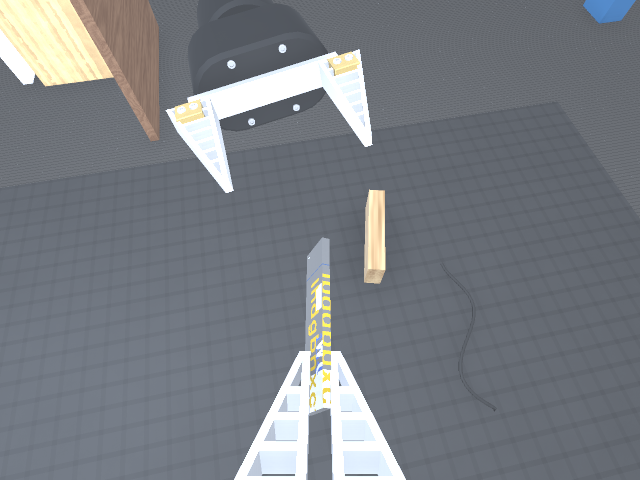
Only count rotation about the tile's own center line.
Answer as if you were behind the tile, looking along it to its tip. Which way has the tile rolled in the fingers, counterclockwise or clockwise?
Clockwise

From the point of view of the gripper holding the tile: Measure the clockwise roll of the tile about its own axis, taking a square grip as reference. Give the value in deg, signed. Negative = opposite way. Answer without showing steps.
23

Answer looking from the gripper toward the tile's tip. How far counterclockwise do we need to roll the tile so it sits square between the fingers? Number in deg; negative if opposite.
23

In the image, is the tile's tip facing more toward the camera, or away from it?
Away
